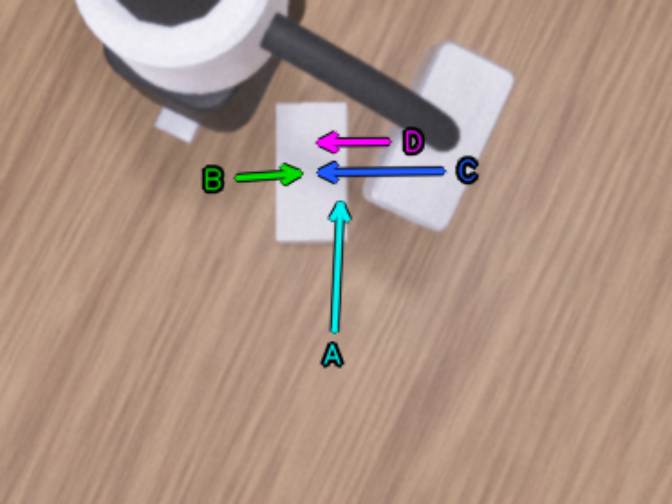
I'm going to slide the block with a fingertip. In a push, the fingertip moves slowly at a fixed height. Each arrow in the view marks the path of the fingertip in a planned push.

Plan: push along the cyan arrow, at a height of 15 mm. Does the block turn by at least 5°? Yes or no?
Yes
